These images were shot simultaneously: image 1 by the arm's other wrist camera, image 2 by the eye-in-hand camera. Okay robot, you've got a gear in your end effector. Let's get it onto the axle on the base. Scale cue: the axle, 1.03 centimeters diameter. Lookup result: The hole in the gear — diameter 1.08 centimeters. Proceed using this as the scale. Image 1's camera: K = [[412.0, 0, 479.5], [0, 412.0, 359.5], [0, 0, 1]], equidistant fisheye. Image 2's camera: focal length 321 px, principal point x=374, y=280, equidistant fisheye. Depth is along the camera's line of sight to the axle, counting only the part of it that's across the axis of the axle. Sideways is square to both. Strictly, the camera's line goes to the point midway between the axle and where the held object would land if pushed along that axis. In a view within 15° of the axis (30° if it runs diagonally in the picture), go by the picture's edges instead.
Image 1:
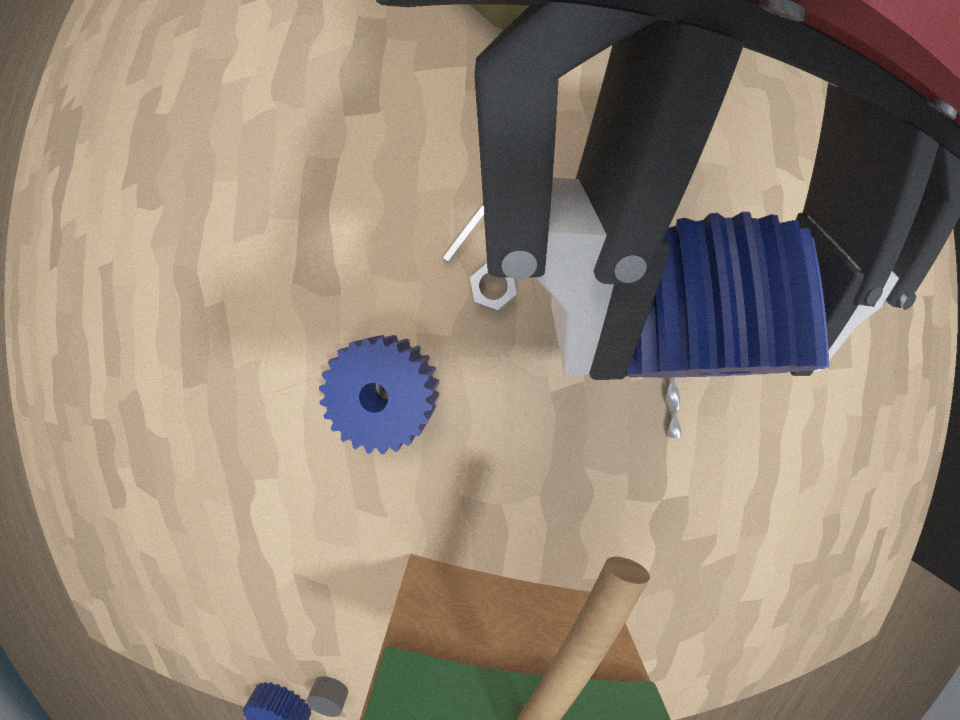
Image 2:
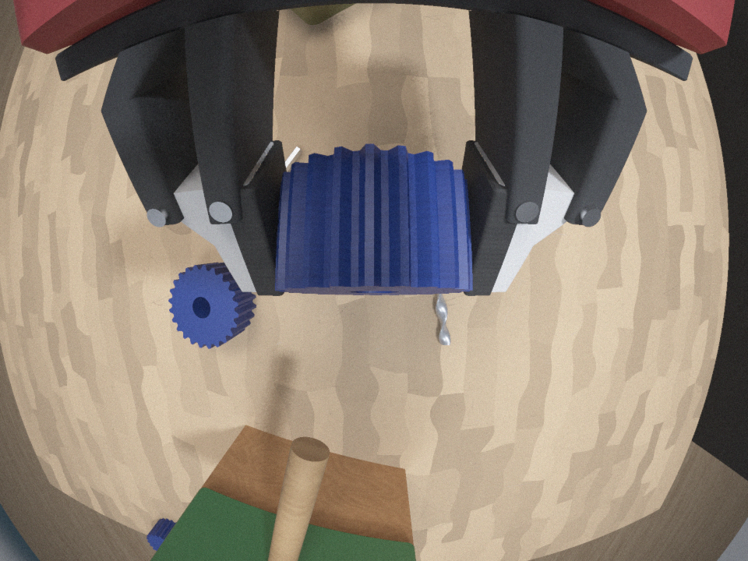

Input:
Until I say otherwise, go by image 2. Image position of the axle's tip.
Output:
x=310, y=448

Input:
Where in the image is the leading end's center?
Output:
x=373, y=292

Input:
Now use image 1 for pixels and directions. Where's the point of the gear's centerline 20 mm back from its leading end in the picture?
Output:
x=717, y=272

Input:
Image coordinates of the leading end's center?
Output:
x=724, y=373

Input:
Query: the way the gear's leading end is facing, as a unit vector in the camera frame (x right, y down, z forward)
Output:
[0.00, 1.00, -0.08]

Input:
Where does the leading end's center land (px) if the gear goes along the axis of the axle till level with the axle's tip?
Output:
x=645, y=571

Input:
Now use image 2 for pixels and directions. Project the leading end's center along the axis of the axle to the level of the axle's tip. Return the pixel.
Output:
x=327, y=453

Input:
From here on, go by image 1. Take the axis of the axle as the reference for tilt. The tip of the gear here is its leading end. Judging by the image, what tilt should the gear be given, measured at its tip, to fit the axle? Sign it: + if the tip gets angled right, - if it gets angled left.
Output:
-19°

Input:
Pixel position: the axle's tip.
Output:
x=627, y=569

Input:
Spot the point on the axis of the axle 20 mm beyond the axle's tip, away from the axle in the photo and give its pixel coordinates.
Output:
x=666, y=485

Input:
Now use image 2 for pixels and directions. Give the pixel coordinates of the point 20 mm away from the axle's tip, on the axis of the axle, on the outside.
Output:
x=327, y=384

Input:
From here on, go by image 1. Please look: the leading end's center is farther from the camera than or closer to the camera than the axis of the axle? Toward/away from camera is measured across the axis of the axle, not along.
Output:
farther

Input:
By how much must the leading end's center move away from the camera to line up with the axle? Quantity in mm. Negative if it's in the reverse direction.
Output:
-2.5

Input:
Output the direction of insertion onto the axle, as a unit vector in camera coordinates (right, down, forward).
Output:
[-0.27, 0.96, 0.11]

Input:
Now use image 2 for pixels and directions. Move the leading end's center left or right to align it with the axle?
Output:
left

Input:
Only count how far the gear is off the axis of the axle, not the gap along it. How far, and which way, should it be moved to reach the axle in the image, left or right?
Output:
4.4 mm left

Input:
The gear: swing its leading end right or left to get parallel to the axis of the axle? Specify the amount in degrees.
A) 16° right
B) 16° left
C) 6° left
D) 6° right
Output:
B

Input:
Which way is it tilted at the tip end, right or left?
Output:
right
